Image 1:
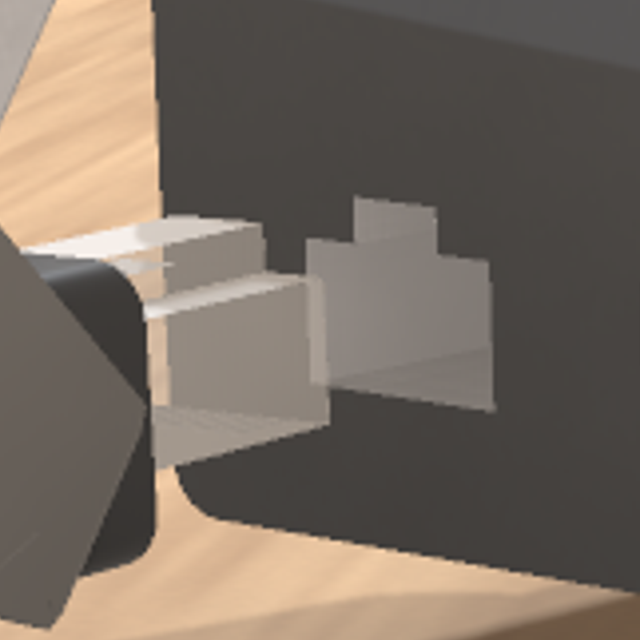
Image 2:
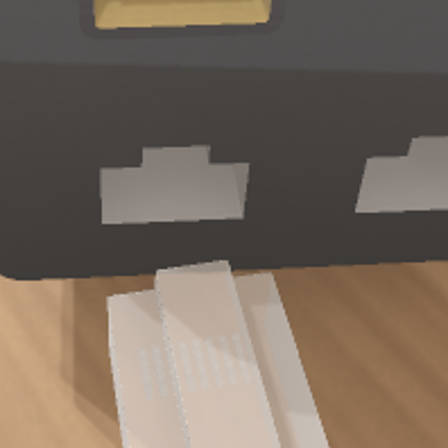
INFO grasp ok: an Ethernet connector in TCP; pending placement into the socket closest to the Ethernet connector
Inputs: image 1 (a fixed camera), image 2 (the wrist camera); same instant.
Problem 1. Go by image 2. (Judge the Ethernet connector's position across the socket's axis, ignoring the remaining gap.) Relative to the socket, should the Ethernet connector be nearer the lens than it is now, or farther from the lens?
Farther
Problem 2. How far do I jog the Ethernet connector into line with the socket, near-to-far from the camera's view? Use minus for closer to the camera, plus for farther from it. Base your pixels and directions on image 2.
+0.8 mm
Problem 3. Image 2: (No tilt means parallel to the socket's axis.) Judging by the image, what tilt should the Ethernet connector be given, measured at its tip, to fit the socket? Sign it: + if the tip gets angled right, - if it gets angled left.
6°
